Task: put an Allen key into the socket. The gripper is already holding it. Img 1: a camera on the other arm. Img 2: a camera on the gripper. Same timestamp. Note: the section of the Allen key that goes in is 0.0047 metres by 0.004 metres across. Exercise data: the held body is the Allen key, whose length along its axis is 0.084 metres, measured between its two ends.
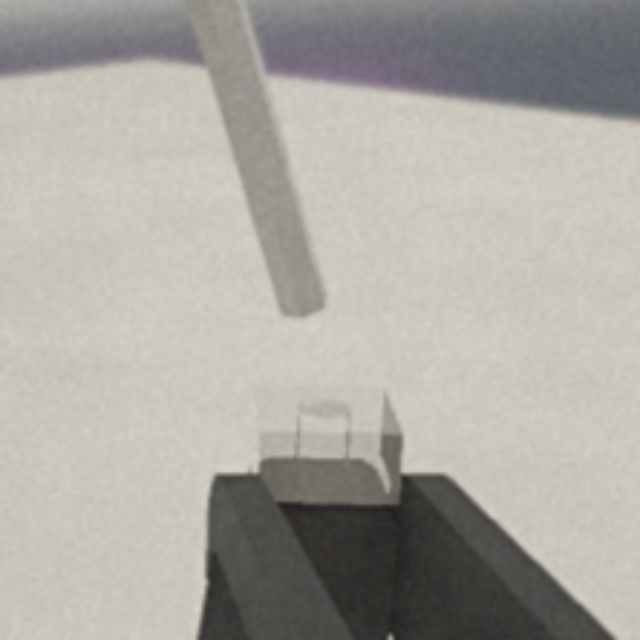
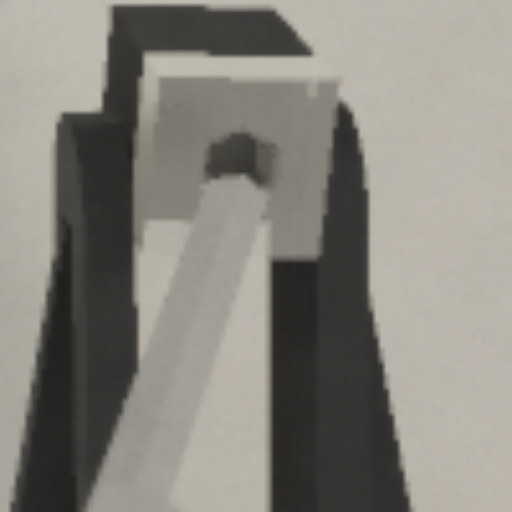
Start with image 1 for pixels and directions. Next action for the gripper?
Swing the Allen key's back end 17° right and 13° to the far side, pivoting on its tip. Roll it 12° counterclockwise, as seen from its back end. Shift the Allen key 2.2 mm right. Then guide it straight in.
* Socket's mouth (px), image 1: (324, 408)
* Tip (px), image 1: (305, 308)
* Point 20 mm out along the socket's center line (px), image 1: (336, 188)
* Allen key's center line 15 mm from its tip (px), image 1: (260, 155)
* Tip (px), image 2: (234, 201)
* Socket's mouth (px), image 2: (239, 168)
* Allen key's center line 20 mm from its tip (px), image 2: (183, 344)
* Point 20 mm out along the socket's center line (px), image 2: (300, 256)
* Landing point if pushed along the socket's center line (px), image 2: (208, 163)
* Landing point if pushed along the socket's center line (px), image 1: (300, 406)

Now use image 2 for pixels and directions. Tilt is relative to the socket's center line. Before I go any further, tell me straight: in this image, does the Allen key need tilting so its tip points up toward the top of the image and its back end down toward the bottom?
No

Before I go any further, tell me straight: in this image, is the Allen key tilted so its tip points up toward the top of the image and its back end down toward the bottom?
Yes
